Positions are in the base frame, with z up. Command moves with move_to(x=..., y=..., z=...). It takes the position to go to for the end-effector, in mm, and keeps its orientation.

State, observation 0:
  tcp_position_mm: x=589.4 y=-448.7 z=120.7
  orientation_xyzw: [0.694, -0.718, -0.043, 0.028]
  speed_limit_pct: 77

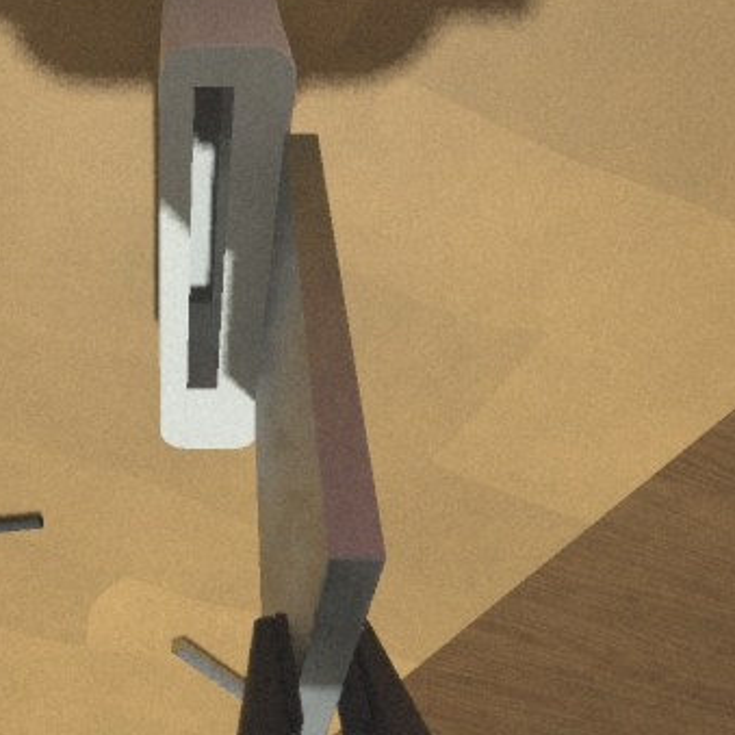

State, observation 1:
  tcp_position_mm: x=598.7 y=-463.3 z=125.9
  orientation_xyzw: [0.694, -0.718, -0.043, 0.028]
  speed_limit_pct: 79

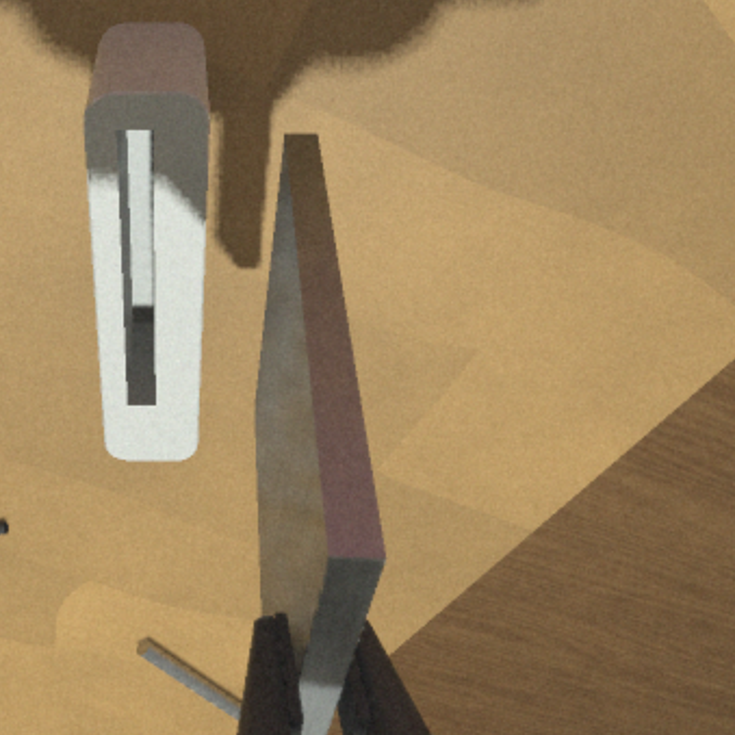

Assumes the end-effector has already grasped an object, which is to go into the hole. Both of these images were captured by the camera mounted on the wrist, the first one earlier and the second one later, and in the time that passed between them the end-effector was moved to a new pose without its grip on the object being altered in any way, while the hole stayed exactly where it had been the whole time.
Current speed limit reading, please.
79%
